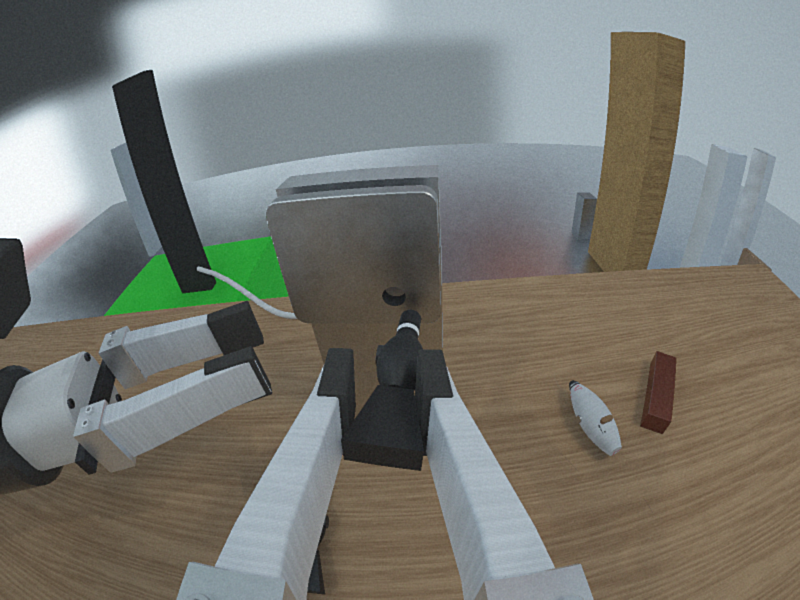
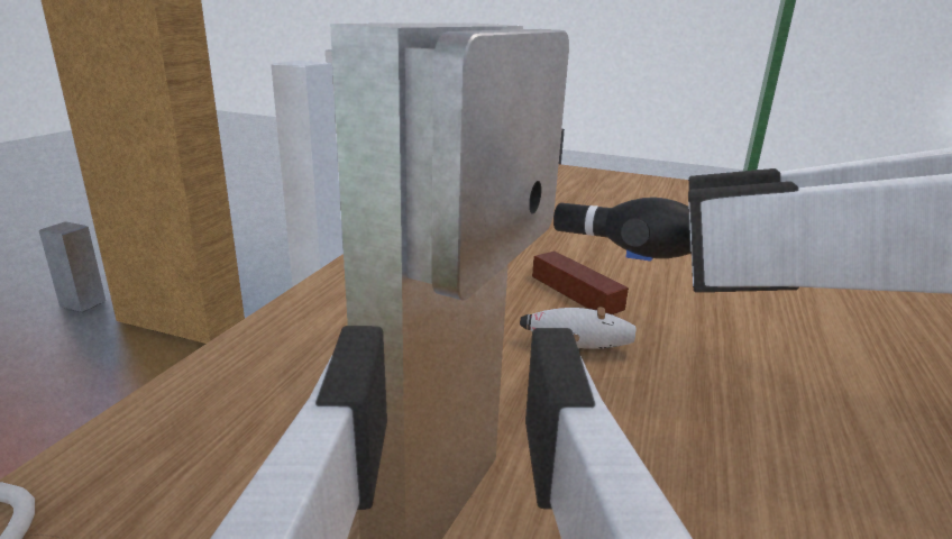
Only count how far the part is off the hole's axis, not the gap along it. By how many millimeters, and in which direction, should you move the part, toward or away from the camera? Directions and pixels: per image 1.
5 mm toward the camera
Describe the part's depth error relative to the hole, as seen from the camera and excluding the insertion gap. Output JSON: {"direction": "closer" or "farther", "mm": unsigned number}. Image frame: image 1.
{"direction": "farther", "mm": 5}
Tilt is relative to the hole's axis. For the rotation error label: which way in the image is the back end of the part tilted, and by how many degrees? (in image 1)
Left, 3.3°
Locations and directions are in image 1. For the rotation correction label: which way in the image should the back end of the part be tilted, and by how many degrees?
Right, 3.3°
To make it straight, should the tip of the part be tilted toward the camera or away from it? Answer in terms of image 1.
The tip should be tilted 4.3° toward the camera.
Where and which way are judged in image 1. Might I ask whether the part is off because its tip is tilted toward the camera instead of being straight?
No
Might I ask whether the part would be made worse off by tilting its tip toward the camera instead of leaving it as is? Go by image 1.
No
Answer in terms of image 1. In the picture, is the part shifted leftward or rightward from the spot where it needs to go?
It's shifted rightward.
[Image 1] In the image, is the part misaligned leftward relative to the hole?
No
